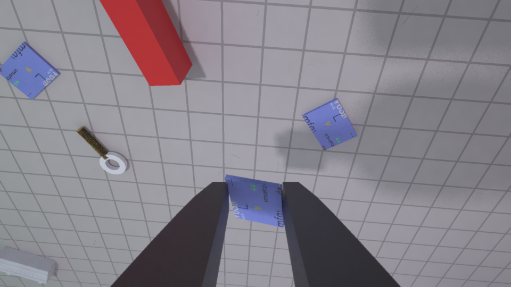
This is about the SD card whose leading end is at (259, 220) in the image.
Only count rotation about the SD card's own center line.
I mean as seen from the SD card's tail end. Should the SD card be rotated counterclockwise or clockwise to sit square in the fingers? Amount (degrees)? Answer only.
Counterclockwise, 16°
